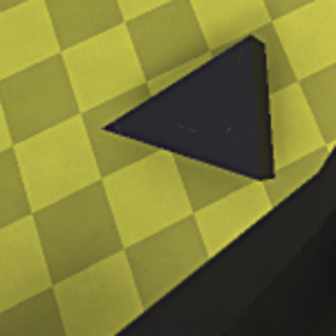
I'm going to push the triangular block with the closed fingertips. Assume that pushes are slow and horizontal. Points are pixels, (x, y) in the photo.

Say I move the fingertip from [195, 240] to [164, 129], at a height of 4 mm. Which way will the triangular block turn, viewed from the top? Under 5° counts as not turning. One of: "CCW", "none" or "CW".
CW
